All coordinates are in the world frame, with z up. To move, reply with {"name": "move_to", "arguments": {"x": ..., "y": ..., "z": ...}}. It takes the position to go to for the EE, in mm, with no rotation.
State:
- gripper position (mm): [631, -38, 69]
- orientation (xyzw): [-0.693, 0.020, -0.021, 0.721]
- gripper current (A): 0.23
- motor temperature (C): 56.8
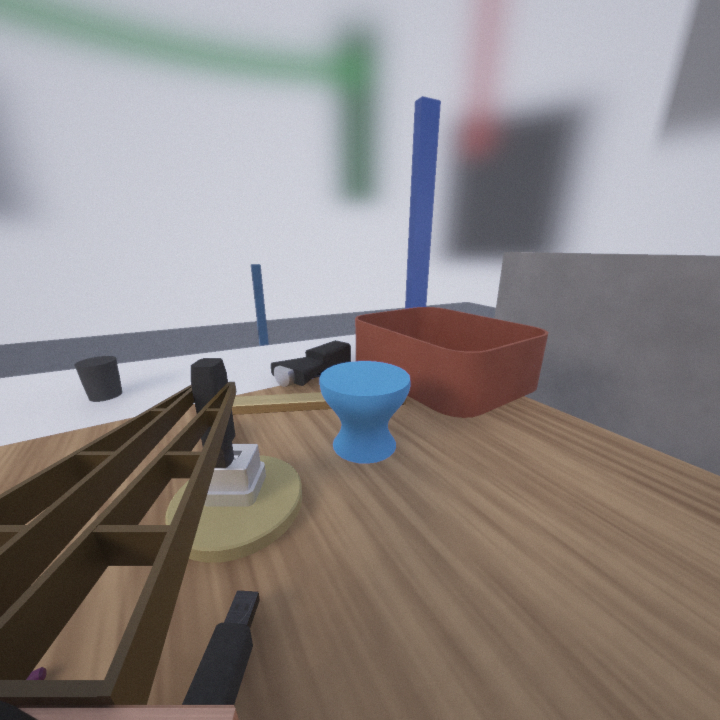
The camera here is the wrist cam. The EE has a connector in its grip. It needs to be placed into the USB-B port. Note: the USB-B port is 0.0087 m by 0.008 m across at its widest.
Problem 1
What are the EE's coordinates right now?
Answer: [631, -38, 69]
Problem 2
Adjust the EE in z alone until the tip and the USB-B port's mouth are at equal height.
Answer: {"name": "move_to", "arguments": {"x": 631, "y": -38, "z": 66}}
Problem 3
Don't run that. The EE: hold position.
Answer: {"name": "move_to", "arguments": {"x": 631, "y": -38, "z": 69}}
